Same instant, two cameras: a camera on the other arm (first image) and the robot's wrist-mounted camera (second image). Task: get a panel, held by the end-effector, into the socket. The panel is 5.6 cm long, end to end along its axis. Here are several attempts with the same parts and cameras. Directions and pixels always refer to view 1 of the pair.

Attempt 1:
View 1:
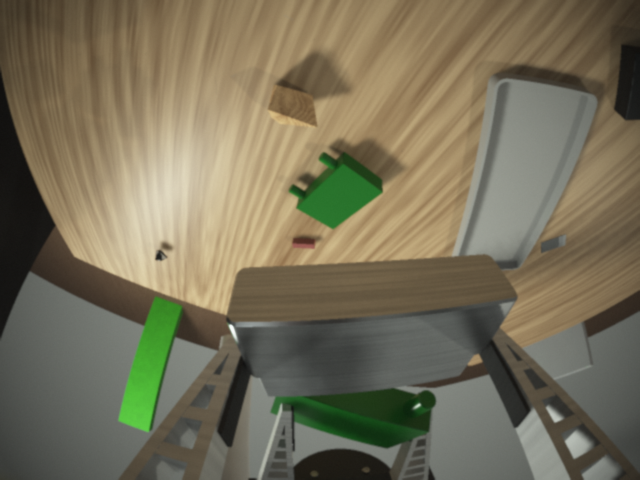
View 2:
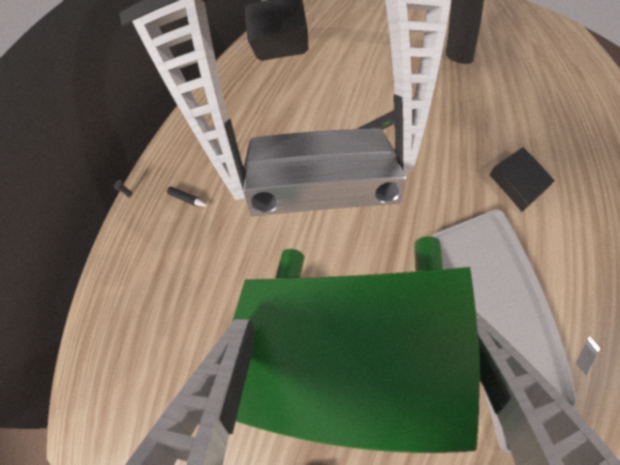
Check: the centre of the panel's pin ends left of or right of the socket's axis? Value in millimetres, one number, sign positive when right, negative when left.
4.4
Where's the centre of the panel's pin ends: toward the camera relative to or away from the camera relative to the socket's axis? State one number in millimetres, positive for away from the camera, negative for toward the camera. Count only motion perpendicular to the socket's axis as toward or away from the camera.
6.9
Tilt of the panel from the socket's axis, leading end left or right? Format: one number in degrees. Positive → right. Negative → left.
15
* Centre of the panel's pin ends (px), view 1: (376, 384)
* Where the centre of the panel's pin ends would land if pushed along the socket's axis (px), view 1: (385, 356)

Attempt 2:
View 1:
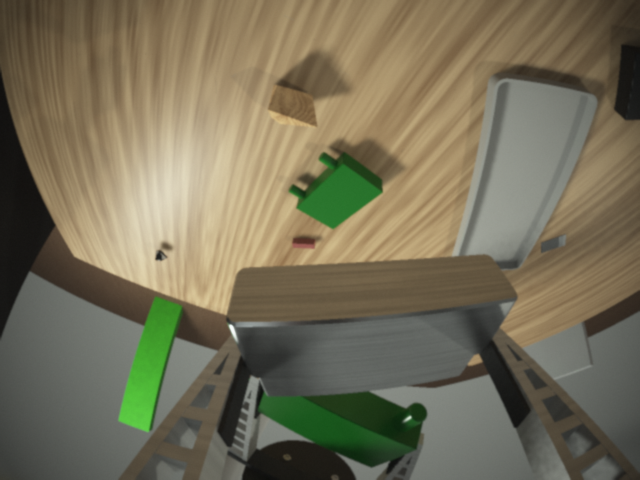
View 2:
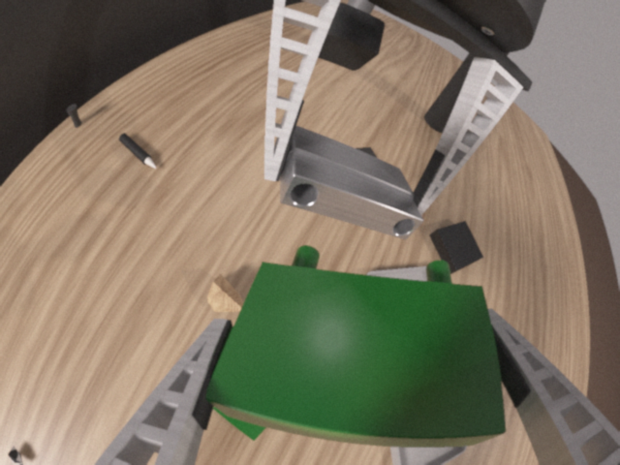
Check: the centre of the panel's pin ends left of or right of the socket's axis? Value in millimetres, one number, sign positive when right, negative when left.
1.7
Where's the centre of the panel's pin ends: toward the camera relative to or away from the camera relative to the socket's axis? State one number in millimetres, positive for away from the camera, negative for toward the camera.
3.9
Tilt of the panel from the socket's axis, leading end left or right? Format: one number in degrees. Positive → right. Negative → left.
17
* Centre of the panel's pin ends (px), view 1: (367, 387)
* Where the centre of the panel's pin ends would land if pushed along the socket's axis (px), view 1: (374, 362)

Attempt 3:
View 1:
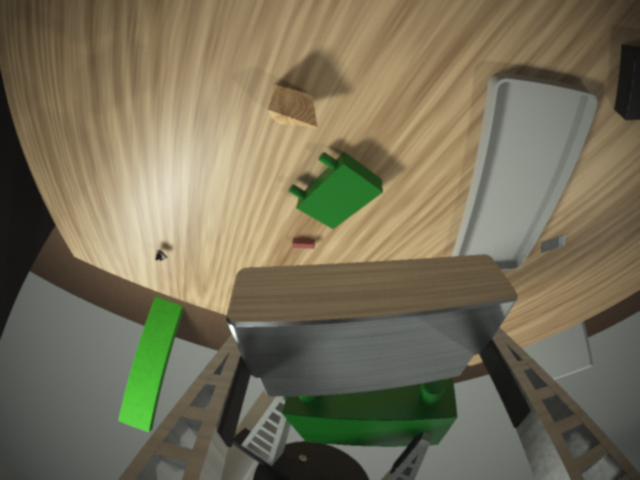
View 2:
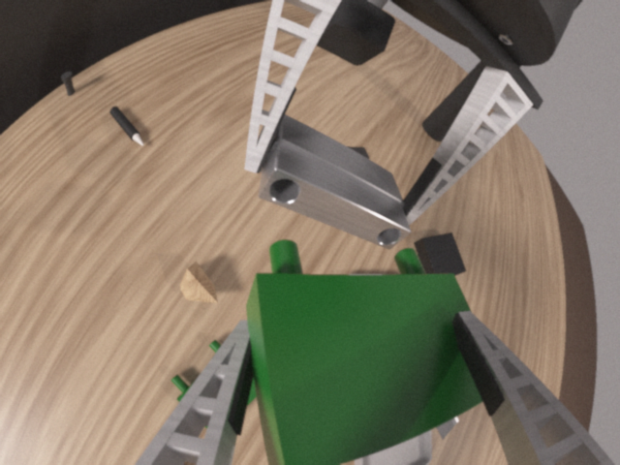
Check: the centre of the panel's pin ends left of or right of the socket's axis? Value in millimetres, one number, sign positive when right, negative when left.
1.7
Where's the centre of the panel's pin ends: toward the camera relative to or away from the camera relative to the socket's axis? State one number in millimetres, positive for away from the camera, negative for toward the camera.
2.3
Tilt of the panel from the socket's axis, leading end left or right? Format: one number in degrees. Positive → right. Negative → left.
-9
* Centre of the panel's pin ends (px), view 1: (368, 384)
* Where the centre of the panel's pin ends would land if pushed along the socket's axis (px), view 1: (372, 366)

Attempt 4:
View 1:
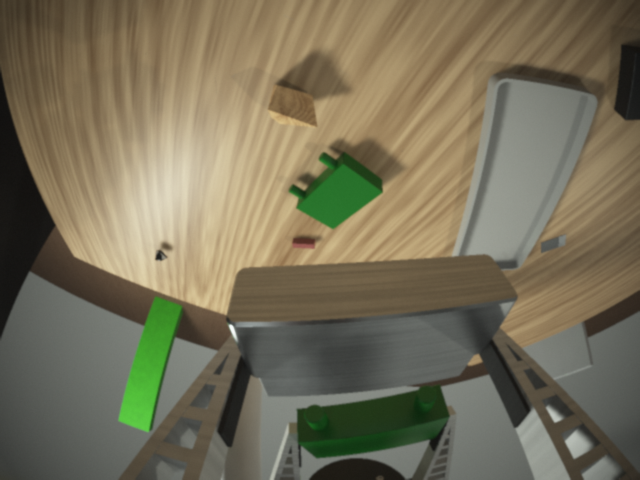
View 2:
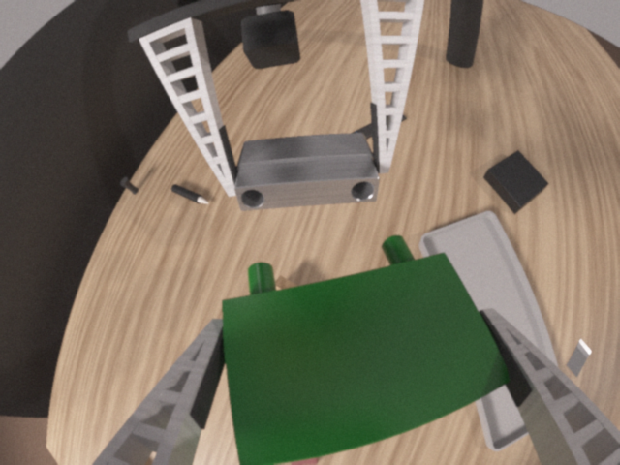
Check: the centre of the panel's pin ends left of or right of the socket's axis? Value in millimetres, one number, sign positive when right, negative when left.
4.8
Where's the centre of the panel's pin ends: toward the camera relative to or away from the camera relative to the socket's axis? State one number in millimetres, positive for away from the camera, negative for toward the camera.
2.1
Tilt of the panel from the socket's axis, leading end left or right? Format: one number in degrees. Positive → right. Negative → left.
-8
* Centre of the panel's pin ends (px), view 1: (370, 405)
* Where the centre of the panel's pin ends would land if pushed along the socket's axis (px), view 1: (383, 369)

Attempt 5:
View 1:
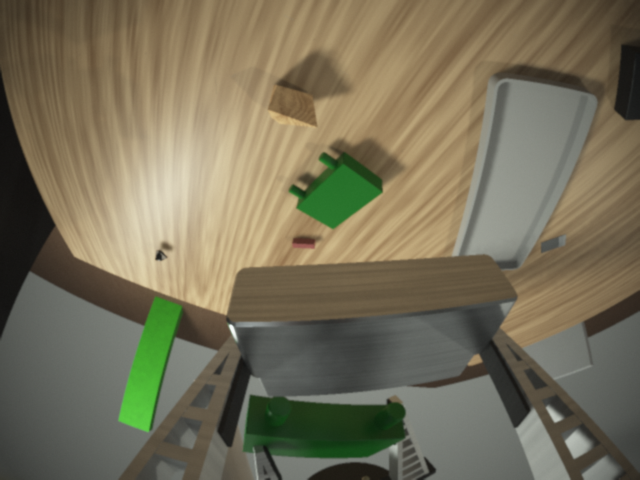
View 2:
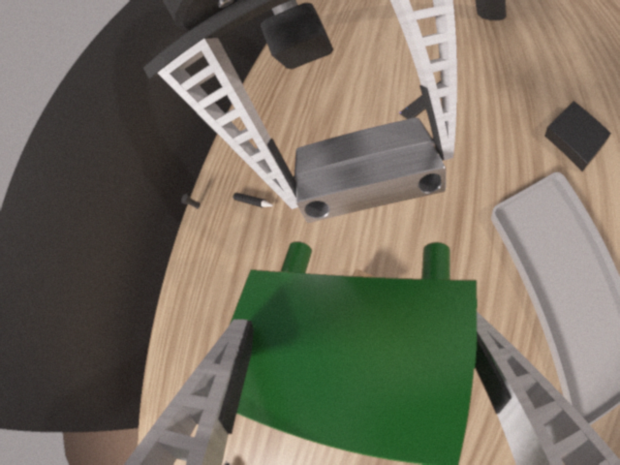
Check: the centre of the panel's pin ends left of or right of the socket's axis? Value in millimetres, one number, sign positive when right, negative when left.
-5.1
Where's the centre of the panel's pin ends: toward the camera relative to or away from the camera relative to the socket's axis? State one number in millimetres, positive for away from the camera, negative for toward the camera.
-4.5
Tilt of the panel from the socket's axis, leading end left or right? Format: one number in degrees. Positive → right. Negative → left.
16
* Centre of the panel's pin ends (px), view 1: (342, 410)
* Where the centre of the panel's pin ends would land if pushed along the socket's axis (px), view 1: (345, 382)
